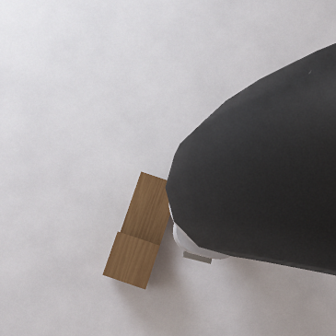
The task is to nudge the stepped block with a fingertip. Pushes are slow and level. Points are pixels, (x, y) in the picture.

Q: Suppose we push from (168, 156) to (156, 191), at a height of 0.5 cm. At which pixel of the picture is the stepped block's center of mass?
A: (139, 241)

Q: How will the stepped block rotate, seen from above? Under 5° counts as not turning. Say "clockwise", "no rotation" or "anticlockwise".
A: no rotation
